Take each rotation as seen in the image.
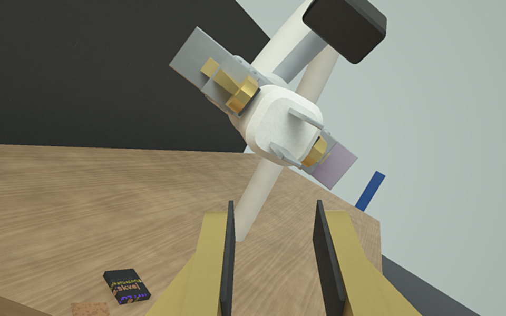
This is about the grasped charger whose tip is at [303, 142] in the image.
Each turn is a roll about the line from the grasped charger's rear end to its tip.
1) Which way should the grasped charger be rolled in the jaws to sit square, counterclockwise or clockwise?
clockwise
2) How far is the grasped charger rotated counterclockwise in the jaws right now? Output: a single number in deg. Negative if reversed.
+10
